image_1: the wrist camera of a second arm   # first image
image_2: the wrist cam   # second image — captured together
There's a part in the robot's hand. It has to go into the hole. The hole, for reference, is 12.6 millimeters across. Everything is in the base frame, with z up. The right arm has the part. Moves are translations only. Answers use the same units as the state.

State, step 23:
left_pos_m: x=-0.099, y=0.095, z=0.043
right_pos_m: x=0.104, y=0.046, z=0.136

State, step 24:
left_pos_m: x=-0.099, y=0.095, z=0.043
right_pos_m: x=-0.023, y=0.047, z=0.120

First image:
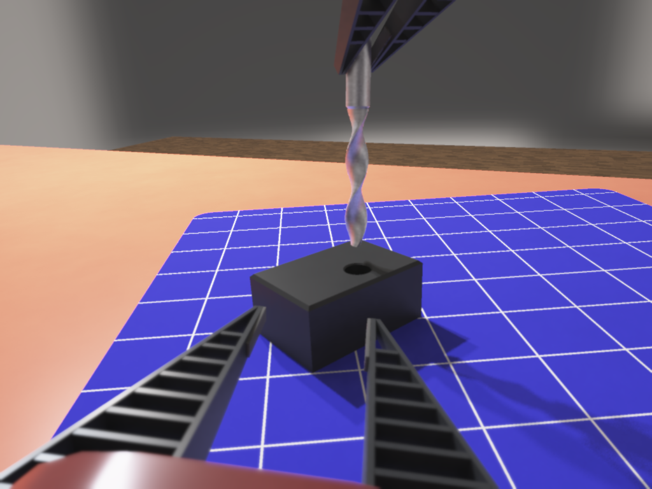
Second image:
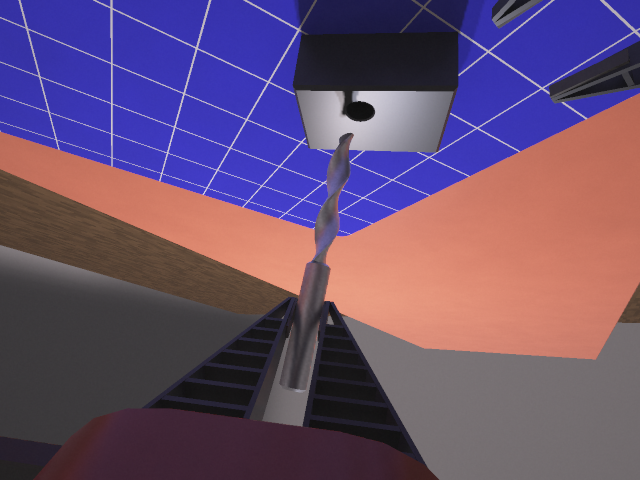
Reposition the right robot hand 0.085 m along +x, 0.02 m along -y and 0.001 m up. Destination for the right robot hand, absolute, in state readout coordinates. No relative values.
x=0.062, y=0.027, z=0.121
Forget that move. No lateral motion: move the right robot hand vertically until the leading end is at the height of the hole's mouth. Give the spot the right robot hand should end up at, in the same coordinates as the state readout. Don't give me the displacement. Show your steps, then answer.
Now at x=-0.023, y=0.047, z=0.120
Move by x=0.000, y=0.000, z=-0.009
x: -0.023 + 0.000 = -0.023
y: 0.047 + 0.000 = 0.047
z: 0.120 - 0.009 = 0.111
Answer: x=-0.023, y=0.047, z=0.111
